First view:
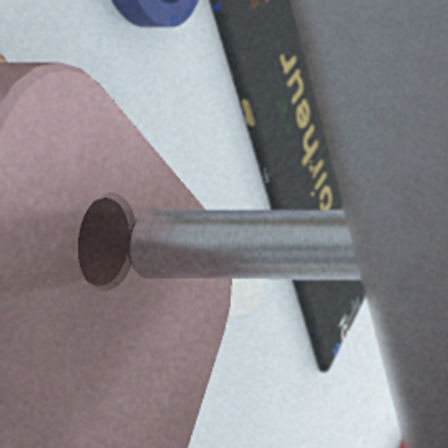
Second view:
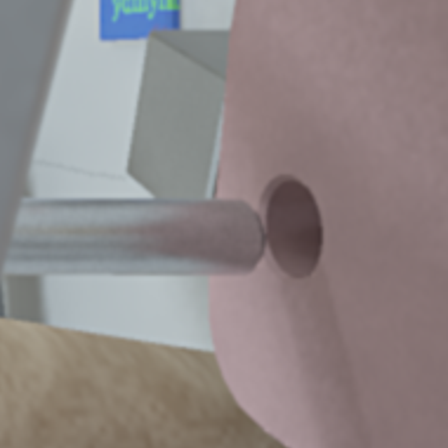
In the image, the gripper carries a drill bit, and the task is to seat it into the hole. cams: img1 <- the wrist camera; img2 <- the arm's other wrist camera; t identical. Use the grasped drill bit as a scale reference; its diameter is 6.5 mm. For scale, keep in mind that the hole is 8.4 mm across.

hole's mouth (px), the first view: (108, 241)
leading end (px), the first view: (143, 243)
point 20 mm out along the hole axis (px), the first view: (316, 242)
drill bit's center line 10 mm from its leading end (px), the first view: (248, 244)
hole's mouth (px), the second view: (288, 228)
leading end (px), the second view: (247, 237)
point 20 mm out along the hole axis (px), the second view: (55, 229)
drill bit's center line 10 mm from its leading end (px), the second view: (130, 236)
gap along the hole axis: 0.004 m
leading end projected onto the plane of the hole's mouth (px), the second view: (291, 237)
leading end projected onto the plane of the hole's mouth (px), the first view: (103, 243)
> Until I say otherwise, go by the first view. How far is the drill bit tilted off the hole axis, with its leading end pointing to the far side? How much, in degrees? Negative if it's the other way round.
0
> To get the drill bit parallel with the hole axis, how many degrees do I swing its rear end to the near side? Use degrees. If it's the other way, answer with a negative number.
0
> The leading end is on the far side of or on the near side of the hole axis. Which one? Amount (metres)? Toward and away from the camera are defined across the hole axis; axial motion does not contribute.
0.001 m to the near side
